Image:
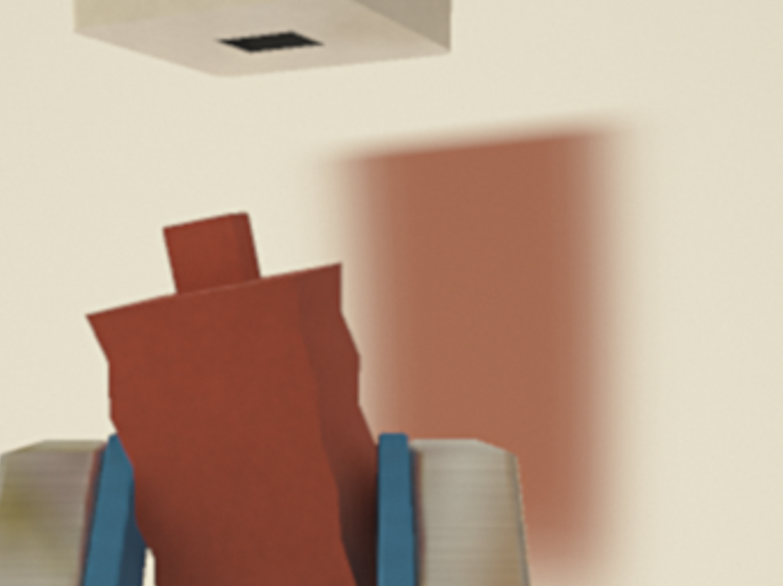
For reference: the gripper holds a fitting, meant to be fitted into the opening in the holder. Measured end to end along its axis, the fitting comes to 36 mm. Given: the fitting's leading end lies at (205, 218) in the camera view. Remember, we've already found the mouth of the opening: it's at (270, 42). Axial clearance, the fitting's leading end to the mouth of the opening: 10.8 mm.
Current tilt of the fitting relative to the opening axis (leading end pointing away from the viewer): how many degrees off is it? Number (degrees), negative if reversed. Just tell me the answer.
-2
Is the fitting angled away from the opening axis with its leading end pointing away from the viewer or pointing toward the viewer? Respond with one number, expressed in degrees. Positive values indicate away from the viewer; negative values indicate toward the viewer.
-2
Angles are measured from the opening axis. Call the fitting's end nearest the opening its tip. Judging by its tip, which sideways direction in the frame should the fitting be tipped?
Right
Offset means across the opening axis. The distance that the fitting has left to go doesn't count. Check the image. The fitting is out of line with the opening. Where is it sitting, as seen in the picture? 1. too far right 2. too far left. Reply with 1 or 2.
2
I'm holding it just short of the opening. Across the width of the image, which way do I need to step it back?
To the right.
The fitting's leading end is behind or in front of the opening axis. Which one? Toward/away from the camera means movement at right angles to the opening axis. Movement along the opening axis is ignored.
Behind
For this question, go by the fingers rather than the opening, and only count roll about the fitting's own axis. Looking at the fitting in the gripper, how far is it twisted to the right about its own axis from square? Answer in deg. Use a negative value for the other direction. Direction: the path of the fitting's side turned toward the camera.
-14
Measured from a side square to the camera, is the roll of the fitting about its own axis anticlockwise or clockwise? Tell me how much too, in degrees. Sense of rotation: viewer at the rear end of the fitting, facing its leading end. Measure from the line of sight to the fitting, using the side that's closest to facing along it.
21 degrees anticlockwise
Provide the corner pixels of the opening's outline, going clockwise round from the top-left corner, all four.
(213, 40), (292, 30), (325, 44), (250, 53)
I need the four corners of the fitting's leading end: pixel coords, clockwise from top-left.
(160, 227), (230, 212), (248, 211), (181, 224)
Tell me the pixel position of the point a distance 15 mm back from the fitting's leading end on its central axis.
(249, 430)
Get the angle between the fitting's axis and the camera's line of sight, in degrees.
88
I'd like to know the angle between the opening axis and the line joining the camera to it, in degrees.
78
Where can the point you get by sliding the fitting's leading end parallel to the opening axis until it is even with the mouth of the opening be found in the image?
(201, 53)
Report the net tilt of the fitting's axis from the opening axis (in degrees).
11
